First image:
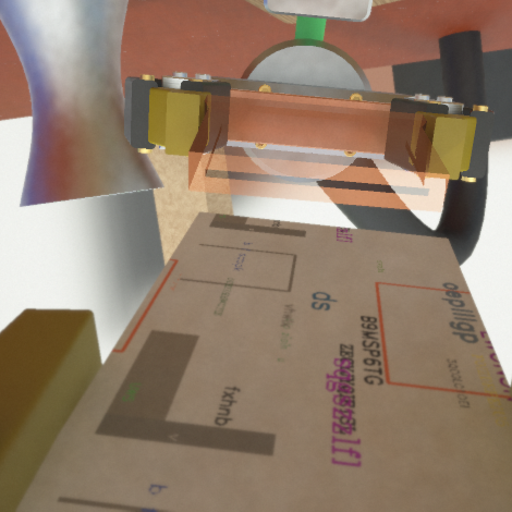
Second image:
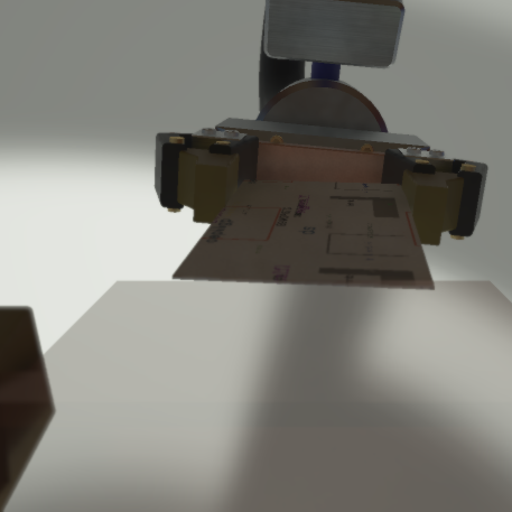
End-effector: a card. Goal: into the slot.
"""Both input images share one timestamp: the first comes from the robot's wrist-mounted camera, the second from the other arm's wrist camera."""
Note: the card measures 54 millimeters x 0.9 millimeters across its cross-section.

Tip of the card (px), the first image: (322, 226)
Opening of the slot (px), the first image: (318, 182)
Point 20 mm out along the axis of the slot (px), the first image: (321, 220)
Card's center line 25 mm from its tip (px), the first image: (318, 280)
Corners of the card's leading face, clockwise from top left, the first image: (205, 212), (441, 237), (440, 241), (205, 215)
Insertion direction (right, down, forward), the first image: [0.00, -0.46, 0.89]
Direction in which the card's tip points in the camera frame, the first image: [0.08, -0.37, 0.93]
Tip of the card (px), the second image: (301, 283)
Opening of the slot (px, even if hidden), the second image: (303, 309)
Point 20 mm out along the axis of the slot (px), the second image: (303, 275)
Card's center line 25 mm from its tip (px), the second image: (309, 242)
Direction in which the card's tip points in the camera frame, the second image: [-0.08, 0.28, -0.96]
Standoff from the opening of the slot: 19.6 mm
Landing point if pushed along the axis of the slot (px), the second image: (300, 318)
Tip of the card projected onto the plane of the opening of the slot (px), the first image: (319, 188)
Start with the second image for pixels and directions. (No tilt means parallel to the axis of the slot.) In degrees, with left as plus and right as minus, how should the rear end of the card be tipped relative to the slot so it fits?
+4.6°
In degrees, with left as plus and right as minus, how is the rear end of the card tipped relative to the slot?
-4.6°
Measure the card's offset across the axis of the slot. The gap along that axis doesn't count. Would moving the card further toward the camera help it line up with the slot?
Yes
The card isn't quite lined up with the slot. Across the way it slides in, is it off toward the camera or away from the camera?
away
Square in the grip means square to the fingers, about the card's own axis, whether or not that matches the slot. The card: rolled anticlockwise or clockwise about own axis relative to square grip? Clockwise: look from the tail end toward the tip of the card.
Clockwise
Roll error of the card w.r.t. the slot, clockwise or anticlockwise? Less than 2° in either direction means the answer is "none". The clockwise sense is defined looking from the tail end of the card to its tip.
none
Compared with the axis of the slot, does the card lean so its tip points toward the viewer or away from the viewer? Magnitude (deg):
5.5° away
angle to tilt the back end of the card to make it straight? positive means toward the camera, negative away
-5.5°
